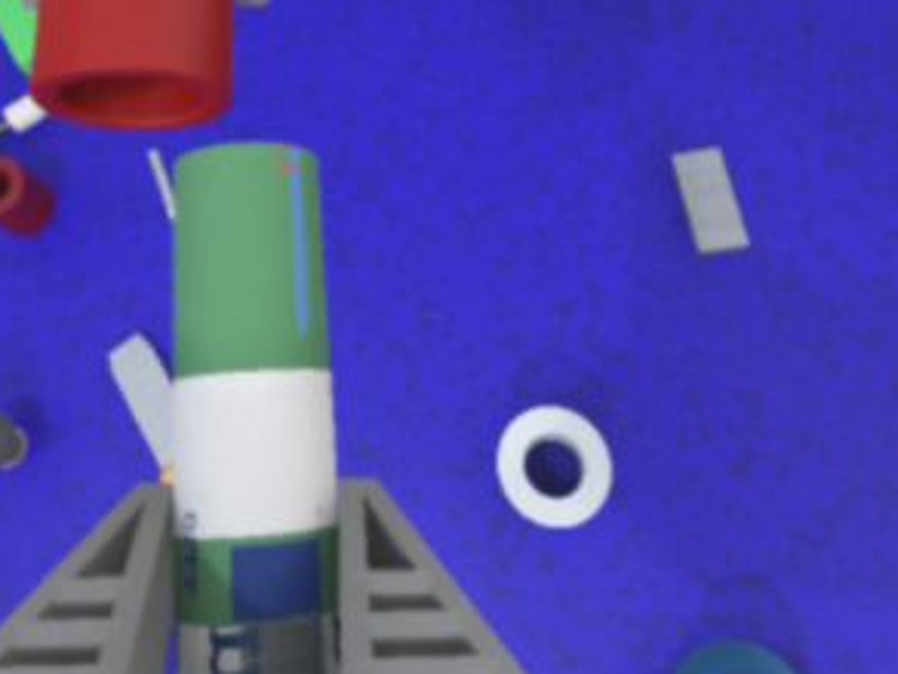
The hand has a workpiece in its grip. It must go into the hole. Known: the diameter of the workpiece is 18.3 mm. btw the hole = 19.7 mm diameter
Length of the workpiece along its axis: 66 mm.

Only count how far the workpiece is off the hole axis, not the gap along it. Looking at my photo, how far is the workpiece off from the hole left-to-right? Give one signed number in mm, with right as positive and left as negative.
+15.1 mm

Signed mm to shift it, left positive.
15.1 mm

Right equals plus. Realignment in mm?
-15.1 mm

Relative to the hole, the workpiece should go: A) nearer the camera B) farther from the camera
B

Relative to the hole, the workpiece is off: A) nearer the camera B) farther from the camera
A

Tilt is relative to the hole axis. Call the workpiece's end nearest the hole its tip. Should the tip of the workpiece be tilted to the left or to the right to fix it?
The tip should be tilted to the right.

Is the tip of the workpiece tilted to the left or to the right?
The tip is tilted to the left.

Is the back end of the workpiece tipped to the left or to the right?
right
